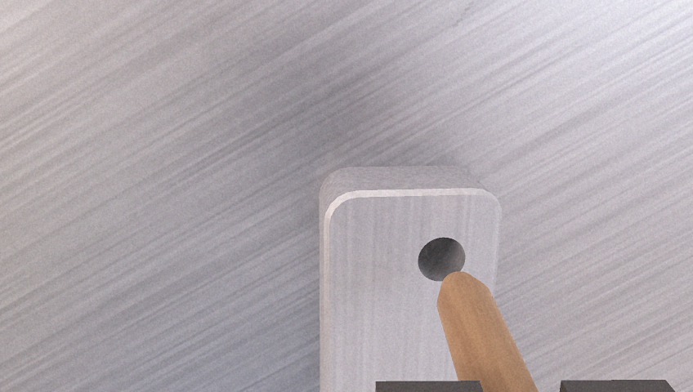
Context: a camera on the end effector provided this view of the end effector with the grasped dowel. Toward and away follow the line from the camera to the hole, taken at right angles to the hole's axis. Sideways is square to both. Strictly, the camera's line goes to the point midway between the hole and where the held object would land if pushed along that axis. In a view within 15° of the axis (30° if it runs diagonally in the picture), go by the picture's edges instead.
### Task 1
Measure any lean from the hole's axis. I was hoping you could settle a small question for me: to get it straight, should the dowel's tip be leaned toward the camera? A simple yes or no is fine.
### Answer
Yes
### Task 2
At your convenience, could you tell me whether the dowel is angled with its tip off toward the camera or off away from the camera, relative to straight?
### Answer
Away
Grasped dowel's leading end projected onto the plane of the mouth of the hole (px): x=440, y=256
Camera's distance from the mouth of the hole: 10.4 cm
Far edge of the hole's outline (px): x=452, y=277
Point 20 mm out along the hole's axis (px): x=477, y=320
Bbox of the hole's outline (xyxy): [418, 237, 465, 281]
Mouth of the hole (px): x=441, y=259
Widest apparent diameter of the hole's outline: 48 px
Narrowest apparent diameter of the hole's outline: 42 px
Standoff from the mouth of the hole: 11.3 mm
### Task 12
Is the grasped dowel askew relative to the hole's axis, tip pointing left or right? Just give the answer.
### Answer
Right
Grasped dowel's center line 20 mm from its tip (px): x=488, y=364
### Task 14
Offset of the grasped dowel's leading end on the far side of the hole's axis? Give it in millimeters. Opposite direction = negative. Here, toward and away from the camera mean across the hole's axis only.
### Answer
-0.7
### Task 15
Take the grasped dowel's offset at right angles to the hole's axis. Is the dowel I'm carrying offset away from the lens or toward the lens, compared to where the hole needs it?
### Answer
It's offset toward the lens.
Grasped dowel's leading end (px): x=458, y=287
